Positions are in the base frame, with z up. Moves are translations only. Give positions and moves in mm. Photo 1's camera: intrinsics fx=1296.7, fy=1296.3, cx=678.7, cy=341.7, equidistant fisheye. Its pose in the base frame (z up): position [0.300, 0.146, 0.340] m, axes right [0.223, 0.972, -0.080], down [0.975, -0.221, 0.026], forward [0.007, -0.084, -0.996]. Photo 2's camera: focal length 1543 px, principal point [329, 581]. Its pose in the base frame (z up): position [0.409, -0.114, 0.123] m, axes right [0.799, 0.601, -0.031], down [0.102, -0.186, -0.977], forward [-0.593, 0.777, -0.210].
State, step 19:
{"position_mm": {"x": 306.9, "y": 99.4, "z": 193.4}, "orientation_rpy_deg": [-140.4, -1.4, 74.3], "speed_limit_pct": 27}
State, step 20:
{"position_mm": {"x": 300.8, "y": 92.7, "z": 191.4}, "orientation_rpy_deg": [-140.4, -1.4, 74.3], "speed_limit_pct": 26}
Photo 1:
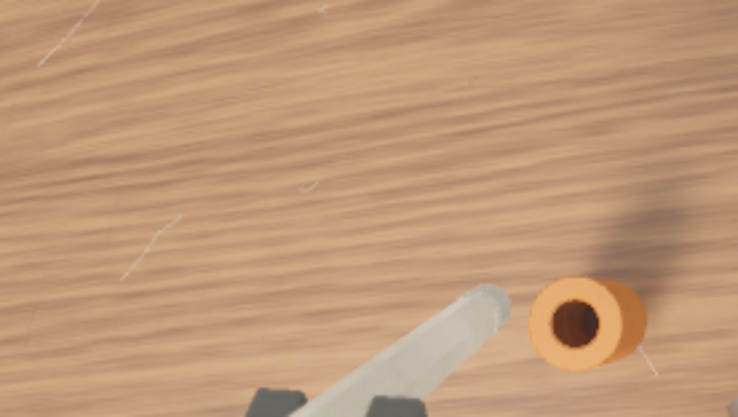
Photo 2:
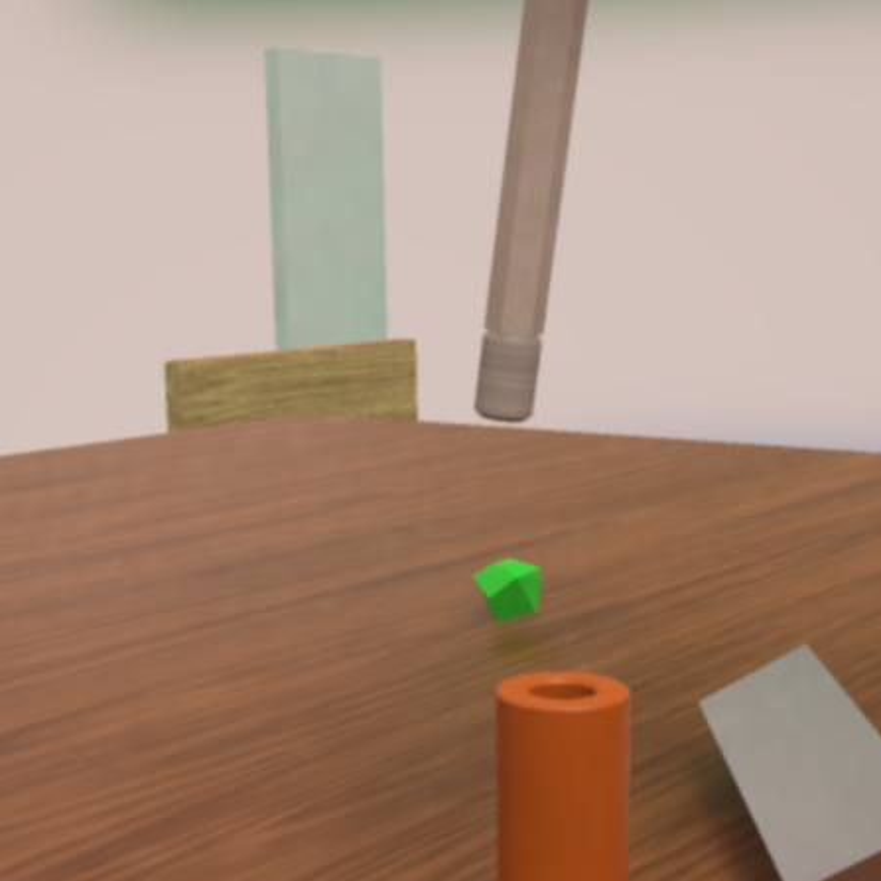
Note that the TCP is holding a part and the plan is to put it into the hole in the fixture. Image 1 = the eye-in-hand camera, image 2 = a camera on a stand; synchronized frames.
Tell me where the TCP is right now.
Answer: {"x": 300.8, "y": 92.7, "z": 191.4}
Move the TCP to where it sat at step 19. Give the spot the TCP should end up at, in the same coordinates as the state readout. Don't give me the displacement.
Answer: {"x": 306.9, "y": 99.4, "z": 193.4}
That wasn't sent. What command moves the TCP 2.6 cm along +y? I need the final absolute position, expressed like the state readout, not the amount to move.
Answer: {"x": 300.8, "y": 118.7, "z": 191.4}
